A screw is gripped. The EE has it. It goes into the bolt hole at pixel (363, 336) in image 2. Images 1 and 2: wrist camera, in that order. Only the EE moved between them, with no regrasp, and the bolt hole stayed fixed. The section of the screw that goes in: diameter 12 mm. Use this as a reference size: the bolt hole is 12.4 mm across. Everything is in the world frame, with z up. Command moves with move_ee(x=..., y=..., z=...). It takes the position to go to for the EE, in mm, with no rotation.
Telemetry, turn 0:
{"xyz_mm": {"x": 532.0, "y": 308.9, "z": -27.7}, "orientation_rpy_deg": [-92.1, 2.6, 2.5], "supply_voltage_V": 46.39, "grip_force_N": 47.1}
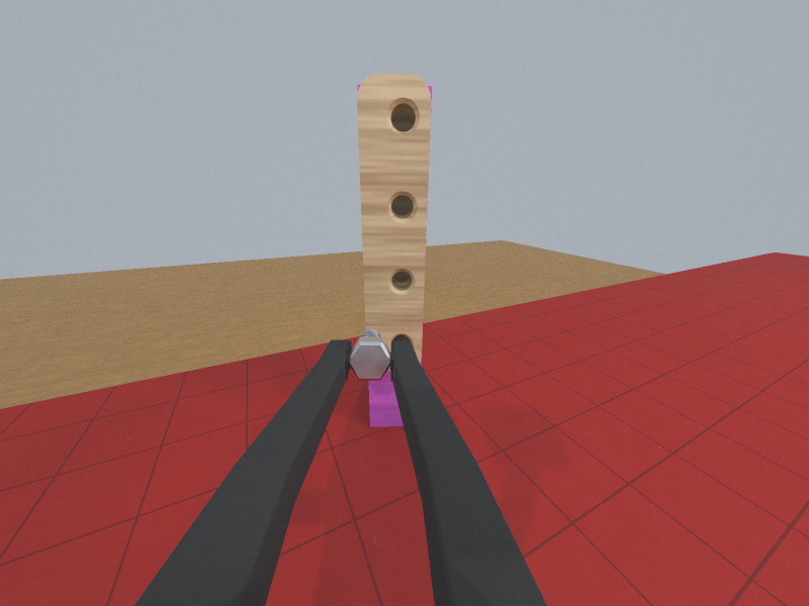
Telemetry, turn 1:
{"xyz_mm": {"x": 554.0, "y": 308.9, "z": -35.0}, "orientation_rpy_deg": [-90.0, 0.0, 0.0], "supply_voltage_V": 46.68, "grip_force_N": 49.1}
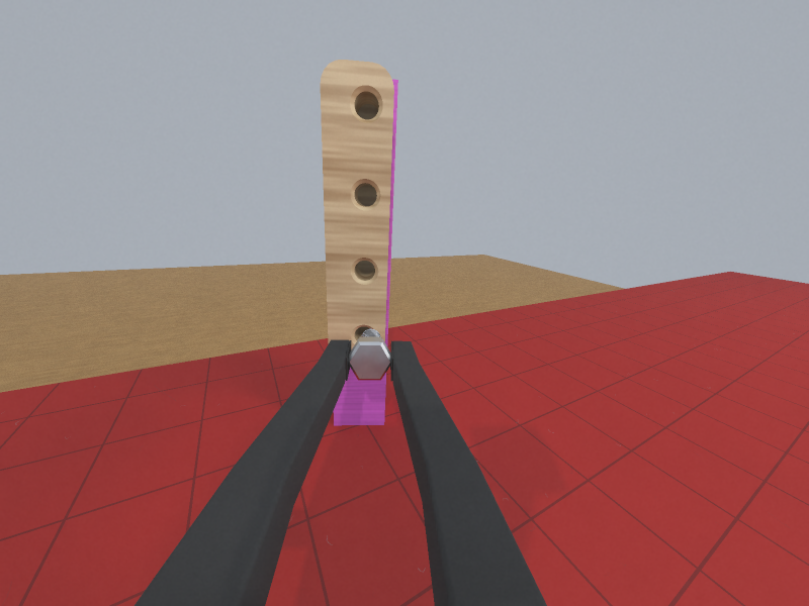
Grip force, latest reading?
49.1 N

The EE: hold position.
move_ee(x=554.0, y=308.9, z=-35.0)

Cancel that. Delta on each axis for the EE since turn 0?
{"x": 22.0, "y": 0.0, "z": -7.3}

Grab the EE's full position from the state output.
{"x": 554.0, "y": 308.9, "z": -35.0}
